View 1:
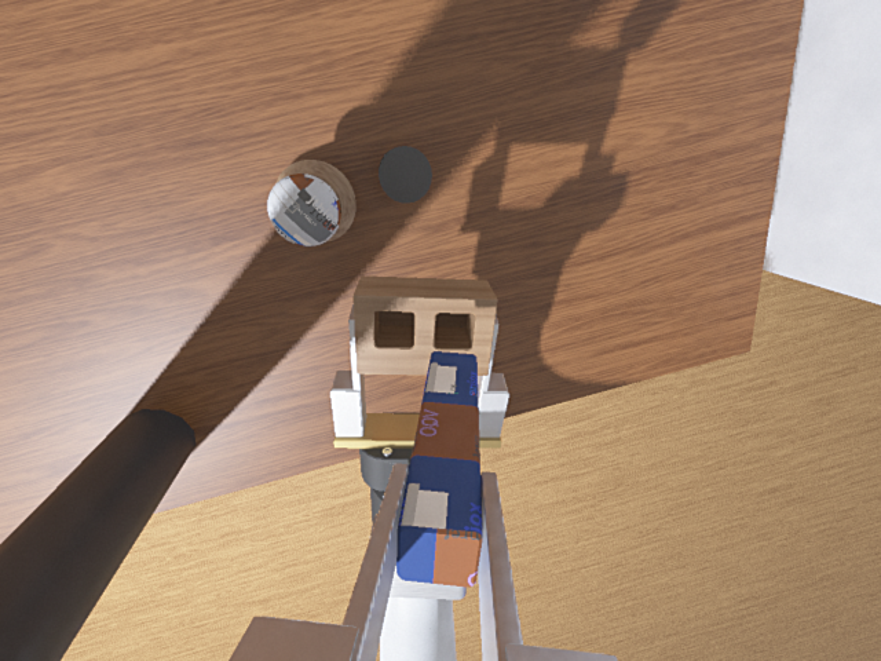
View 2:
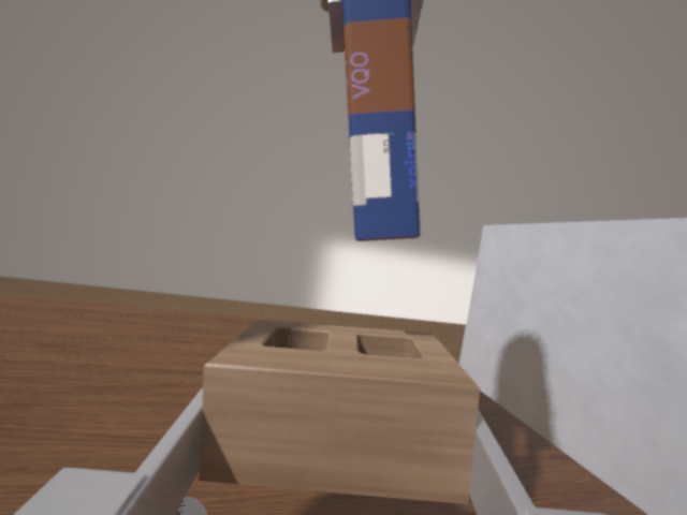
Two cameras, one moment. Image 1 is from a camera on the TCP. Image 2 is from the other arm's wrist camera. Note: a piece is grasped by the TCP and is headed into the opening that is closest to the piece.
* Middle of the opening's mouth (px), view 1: [454, 331]
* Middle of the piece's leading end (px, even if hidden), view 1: [452, 371]
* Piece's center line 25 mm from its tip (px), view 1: [449, 414]
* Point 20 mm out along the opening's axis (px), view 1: [459, 354]
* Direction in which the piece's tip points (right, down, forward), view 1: [0.07, -0.43, 0.90]
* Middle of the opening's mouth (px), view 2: [387, 344]
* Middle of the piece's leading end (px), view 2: [385, 239]
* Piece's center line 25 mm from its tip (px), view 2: [380, 147]
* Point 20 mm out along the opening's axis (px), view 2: [393, 275]
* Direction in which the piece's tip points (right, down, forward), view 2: [0.06, 1.00, 0.06]
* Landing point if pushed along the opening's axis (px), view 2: [376, 345]
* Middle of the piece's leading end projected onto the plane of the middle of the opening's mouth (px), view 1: [446, 335]
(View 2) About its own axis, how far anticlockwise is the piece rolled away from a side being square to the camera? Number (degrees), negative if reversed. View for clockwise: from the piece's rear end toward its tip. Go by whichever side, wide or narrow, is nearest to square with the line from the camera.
+6.4
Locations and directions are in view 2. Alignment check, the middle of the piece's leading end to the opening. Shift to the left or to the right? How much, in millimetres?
3.1 mm right
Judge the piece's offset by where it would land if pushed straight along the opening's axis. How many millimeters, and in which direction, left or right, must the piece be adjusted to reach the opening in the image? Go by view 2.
3.1 mm, right
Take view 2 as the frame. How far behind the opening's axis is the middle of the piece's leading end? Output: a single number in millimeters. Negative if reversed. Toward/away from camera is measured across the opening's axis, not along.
-2.3
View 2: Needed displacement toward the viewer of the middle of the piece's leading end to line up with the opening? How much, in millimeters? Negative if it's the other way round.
-2.3
